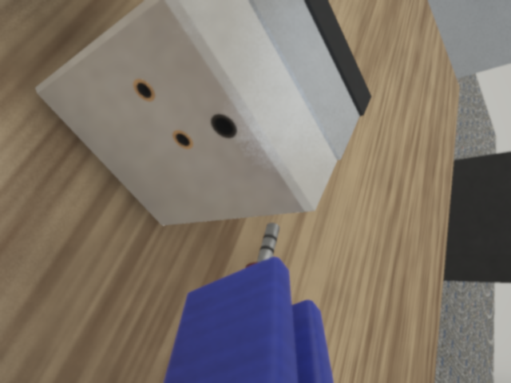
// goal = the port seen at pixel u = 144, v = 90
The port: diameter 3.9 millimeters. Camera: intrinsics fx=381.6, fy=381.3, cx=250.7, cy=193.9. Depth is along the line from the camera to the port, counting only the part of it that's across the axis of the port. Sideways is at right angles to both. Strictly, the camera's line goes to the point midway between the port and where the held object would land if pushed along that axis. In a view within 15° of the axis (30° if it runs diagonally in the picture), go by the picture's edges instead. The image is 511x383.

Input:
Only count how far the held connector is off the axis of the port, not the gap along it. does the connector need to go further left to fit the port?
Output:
yes
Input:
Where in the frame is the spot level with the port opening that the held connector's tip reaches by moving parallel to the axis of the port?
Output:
[274, 224]
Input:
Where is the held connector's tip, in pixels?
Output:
[273, 225]
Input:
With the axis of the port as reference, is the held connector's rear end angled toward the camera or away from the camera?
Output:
Toward
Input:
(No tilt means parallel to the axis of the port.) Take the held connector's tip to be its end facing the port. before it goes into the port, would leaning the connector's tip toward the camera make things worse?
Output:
no
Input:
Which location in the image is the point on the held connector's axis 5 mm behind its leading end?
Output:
[269, 241]
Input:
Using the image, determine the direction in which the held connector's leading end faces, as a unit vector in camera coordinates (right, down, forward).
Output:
[0.24, -0.71, 0.66]
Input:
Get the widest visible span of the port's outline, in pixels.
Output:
19
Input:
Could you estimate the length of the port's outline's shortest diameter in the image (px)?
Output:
11
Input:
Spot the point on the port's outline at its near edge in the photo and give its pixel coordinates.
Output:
[146, 84]
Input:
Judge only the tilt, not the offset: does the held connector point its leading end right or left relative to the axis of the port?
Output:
Left
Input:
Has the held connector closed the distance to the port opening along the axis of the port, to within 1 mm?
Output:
Yes
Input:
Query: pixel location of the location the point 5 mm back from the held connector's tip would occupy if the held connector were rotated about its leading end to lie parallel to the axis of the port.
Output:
[265, 240]
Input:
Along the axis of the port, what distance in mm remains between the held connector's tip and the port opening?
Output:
0.4 mm
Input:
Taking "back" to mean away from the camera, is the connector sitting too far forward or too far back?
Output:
too far back
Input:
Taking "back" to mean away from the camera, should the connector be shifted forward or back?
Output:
forward
